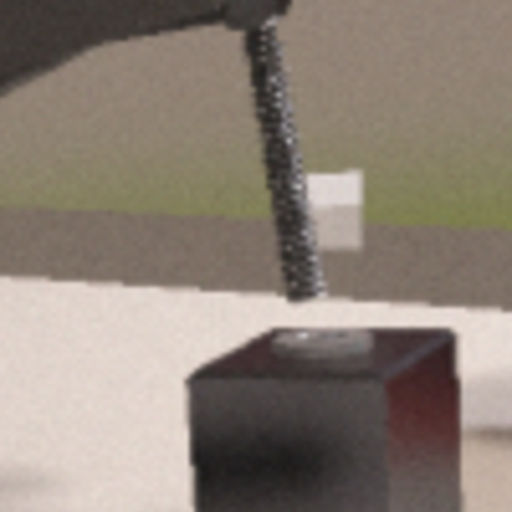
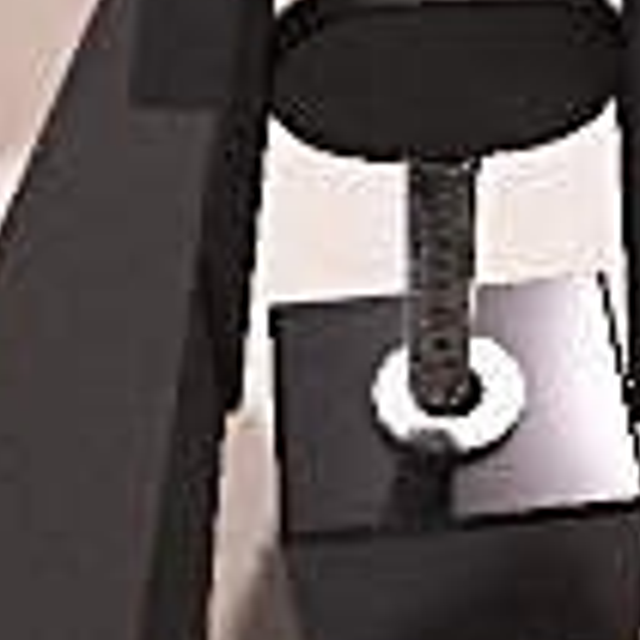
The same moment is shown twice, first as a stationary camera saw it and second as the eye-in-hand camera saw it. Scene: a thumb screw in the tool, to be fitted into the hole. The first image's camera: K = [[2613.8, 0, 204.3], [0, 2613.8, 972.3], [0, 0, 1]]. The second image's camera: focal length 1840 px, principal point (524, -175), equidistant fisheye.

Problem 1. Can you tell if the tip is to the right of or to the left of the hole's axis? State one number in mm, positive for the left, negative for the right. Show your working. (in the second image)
Tip at (437, 382), hole at (448, 390)
Gap along the axis ≈ 4.1 mm
Pushed straight in, it lands at (439, 412)
Its miss has a component of 10.6 px to the left
Scale that way ≈ 12.97 px/mm
Offset = 10.6 / 12.97 = 0.8 mm
Answer: 0.8
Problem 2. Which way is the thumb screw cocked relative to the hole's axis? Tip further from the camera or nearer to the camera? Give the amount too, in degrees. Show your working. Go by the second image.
If it were straight, the thumb screw would be seen about 36° from end-on
It's seen about 29° from end-on
Its rear end leans 36 - 29 = 7° nearer to the camera, so its tip points further from the camera
Answer: 7° further
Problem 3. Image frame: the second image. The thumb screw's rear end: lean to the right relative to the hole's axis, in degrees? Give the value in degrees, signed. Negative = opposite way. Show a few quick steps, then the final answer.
Tip at (437, 382)
30 mm back along its center line: (443, 149)
If it were straight, that would be at (417, 107)
The difference has a component of 23.0 px to the right
At about 15.91 px/mm, that's 23.0 / 15.91 = 1.4 mm
Its rear end leans asin(1.4 / 30) = 3° that way, so its tip points to the left
Answer: 3
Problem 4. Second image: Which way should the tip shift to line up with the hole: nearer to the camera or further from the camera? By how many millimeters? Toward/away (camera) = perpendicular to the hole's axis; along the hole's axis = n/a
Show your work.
The second image: tip at (437, 382), hole at (448, 390)
The first image: tip at (307, 299), hole at (322, 336)
Let g be the gap along the axis, d the offset away from the second image's camera, and s the offset to the right in the second image
s ≈ -0.8 mm
In the second image it looks 0.7 mm out along the axis: 0.59 g + 0.81 d = 0.7
In the first image it looks 4.3 mm out along the axis: 0.98 g - 0.07 d - 0.16 s = 4.3
Solving: g = 4.1 mm, d = -2.1 mm
Answer: 2.1 mm further
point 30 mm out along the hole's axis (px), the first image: (311, 66)
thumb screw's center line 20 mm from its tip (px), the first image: (276, 124)
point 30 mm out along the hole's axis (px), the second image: (431, 126)
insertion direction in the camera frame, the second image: [0.01, 0.80, 0.59]
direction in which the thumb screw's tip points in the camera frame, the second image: [-0.05, 0.73, 0.68]
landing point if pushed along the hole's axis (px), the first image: (309, 334)
